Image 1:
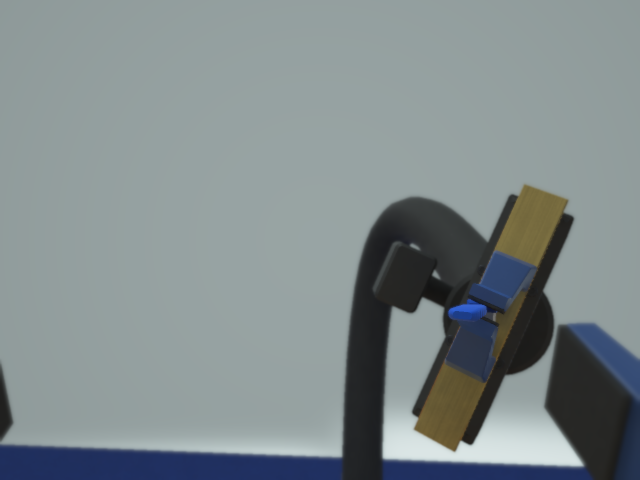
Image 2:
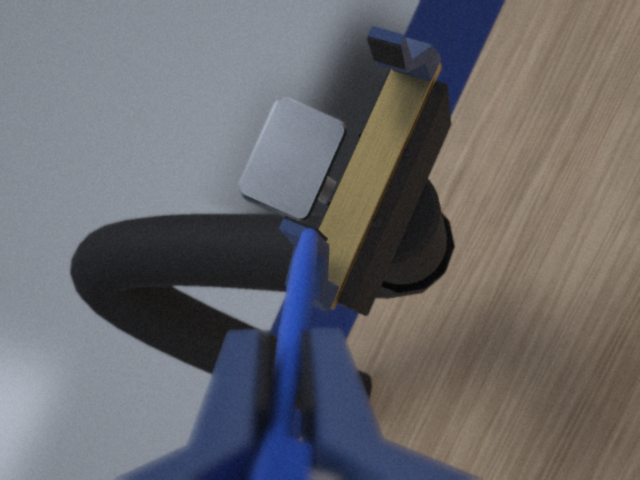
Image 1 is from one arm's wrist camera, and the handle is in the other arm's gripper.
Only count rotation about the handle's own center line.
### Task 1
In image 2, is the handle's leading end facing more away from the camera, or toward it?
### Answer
Away
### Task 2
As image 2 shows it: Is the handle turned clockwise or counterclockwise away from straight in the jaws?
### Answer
Clockwise
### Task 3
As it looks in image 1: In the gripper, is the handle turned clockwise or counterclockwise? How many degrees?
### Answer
19.3° counterclockwise
